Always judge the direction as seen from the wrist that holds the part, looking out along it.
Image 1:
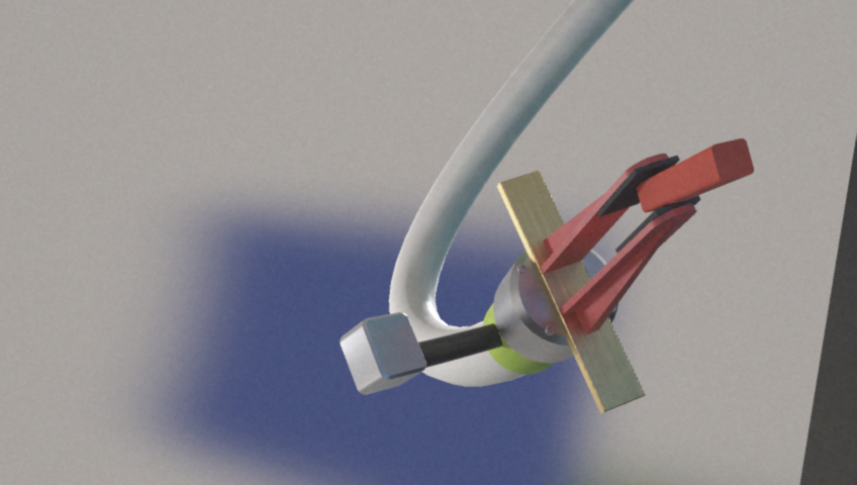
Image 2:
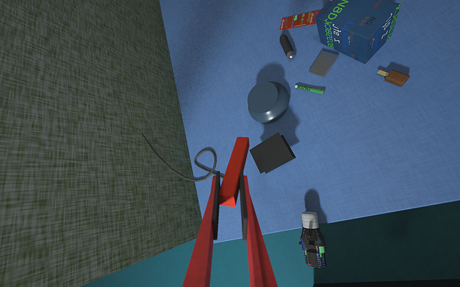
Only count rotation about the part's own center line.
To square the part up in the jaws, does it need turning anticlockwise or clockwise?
Clockwise
